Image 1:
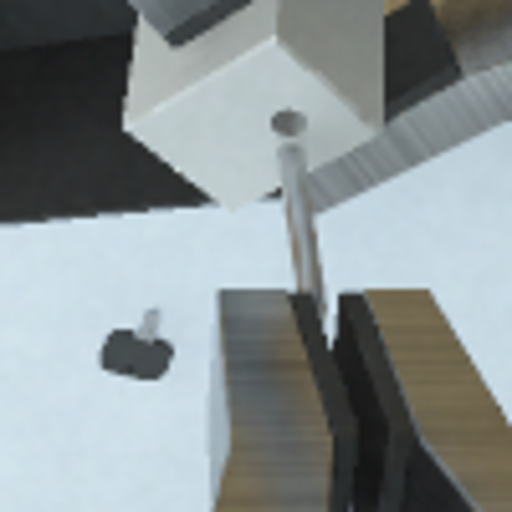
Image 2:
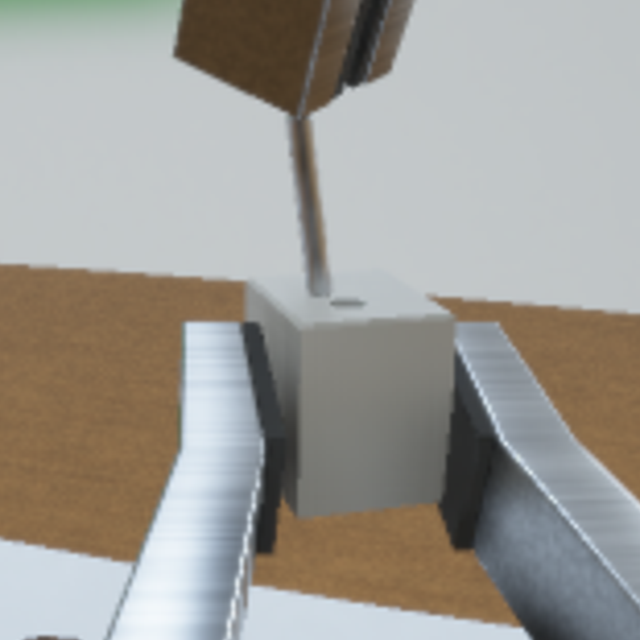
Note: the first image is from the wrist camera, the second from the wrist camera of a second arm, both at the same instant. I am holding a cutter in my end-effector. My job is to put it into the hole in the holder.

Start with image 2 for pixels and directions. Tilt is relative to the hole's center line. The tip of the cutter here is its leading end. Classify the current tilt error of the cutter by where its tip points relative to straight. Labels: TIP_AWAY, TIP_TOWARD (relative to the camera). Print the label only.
TIP_AWAY
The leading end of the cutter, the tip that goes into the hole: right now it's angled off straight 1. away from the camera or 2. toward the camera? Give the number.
1
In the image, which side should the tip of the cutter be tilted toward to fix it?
Left
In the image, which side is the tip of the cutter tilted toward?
Right
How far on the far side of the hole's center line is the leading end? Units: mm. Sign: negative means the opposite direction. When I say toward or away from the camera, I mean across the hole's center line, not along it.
1.1
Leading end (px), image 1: (289, 150)
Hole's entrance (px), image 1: (289, 123)
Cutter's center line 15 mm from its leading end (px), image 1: (305, 257)
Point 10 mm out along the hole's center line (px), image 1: (285, 189)
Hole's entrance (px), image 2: (347, 303)
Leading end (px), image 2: (320, 293)
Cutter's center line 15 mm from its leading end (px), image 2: (305, 169)
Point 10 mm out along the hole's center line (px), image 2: (349, 218)
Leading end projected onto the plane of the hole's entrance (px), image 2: (320, 300)
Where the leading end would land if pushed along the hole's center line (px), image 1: (290, 144)
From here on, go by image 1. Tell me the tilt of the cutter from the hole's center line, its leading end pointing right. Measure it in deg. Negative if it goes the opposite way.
-9
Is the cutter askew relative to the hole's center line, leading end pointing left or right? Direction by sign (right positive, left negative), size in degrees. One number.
-9
